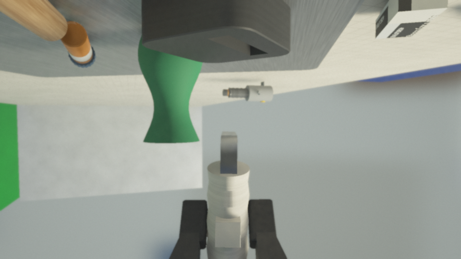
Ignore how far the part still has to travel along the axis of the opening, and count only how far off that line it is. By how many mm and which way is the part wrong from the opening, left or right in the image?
4.8 mm left

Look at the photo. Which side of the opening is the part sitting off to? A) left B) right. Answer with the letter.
A

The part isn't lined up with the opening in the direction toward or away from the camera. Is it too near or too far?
Too far

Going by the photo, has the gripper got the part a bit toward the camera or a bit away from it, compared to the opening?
A bit away from the camera, 6.3 mm.
